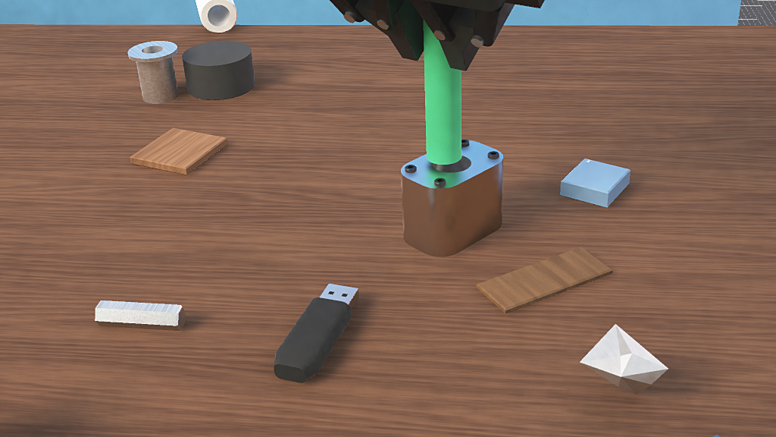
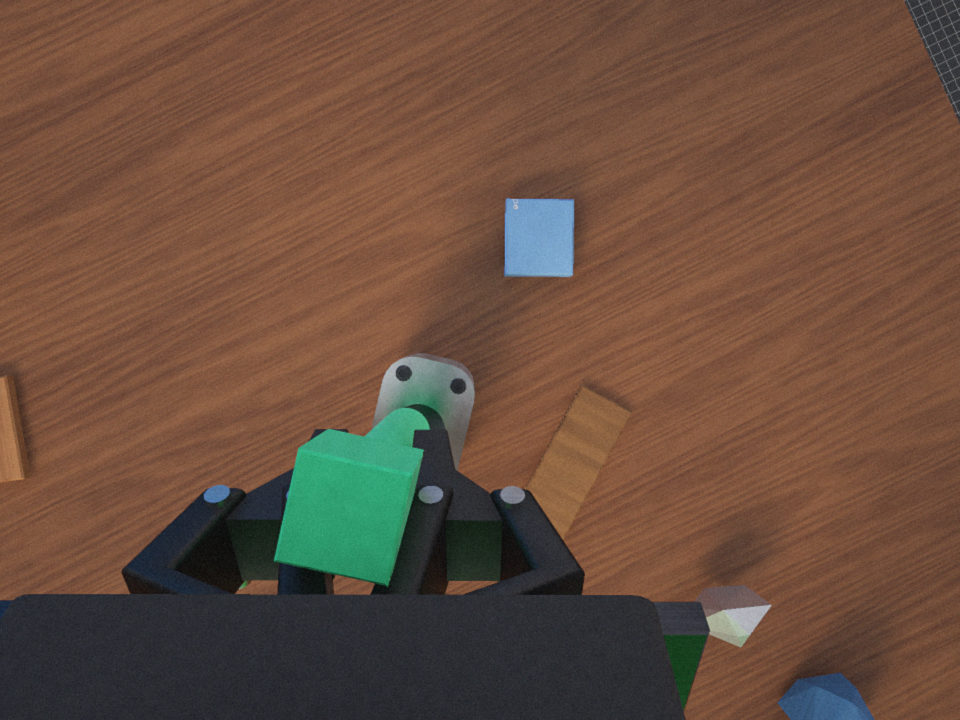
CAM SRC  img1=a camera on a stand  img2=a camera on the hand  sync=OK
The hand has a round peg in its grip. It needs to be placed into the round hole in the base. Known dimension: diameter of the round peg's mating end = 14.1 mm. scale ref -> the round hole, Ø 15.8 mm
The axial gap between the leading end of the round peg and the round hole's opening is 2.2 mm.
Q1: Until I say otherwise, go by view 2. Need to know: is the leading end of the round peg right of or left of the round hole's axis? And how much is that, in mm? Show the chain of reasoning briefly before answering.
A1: Leading end at (405, 432), round hole at (417, 430)
Gap along the axis ≈ 2.2 mm
Pushed straight in, it lands at (406, 431)
Its miss has a component of 11.9 px left
Scale that way ≈ 3.42 px/mm
Offset = 11.9 / 3.42 = 3.5 mm
Answer: left, 3.5 mm

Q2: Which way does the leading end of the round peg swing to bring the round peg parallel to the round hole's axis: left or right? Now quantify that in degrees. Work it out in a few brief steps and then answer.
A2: Leading end at (405, 432)
50 mm back along its center line: (381, 465)
If it were straight, that would be at (382, 467)
The difference has a component of 1.2 px left
At about 4.65 px/mm, that's 1.2 / 4.65 = 0.3 mm
Its rear end leans asin(0.3 / 50) = 0° that way
Answer: 0 deg

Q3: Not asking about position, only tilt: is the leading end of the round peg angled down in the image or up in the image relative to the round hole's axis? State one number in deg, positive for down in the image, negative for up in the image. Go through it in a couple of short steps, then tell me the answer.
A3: Leading end at (405, 432)
50 mm back along its center line: (381, 465)
If it were straight, that would be at (382, 467)
The difference has a component of 1.9 px up in the image
At about 4.6 px/mm, that's 1.9 / 4.6 = 0.4 mm
Its rear end leans asin(0.4 / 50) = 0° that way
Answer: 0
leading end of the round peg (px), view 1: (444, 156)
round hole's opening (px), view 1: (451, 163)
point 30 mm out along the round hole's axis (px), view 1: (450, 94)
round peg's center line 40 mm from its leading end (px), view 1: (442, 62)
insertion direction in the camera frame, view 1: [0.04, 0.86, 0.51]
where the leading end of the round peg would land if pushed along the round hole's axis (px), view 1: (444, 161)
